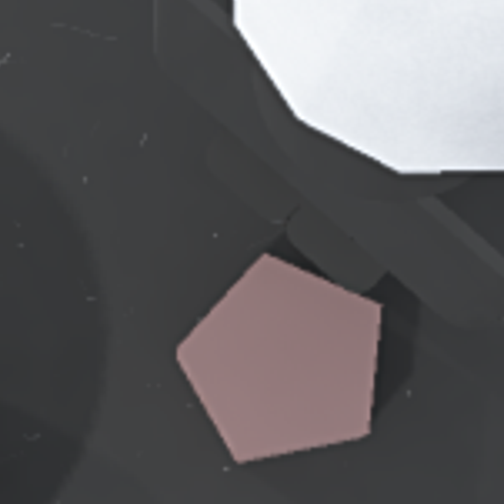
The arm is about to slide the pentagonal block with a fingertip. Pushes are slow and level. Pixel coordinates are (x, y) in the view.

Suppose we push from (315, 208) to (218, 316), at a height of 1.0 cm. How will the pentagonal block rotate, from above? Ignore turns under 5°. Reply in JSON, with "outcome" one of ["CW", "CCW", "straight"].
{"outcome": "CCW"}
